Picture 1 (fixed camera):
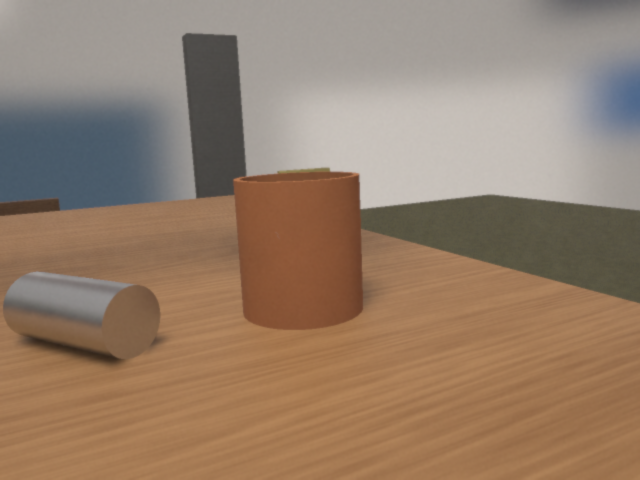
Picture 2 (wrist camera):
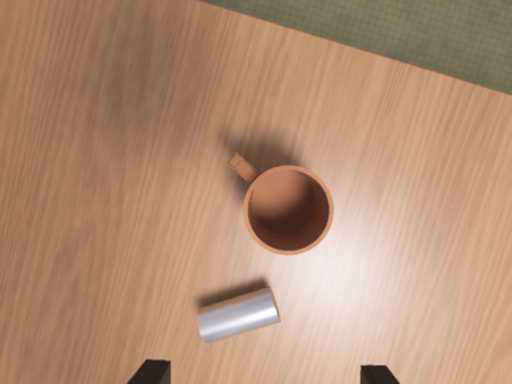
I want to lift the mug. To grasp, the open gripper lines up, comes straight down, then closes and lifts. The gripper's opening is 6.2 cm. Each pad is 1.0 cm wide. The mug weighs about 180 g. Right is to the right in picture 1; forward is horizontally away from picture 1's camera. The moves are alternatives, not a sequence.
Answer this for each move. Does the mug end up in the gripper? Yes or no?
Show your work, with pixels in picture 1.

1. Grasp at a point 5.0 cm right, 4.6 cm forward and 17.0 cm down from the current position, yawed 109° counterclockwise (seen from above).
Open fingertips: [294, 189] and [340, 179]
Their height above the table: 7.1 cm
Way in: clear.
The fingers overlap it by 0.8 cm from their tips.
Width at the pads: 0.4 cm
Once gripped, the pads press on it about 5° from head-on.
Weight: about 180 g
Center of mass: [300, 251], 2.9 cm horizontally from the middle of where it's gripped
The pads can hold that.
Answer: Yes

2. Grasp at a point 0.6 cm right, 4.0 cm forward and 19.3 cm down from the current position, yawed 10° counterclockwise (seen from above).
Open fingertips: [218, 220] and [288, 226]
Their height above the table: 4.9 cm
Way in: clear.
The fingers overlap it by 3.1 cm from their tips.
Width at the pads: 0.4 cm
Once gripped, the pads press on it head-on.
Weight: about 180 g
Center of mass: [300, 251], 3.0 cm horizontally from the middle of where it's gripped
The pads can hold that.
Answer: Yes
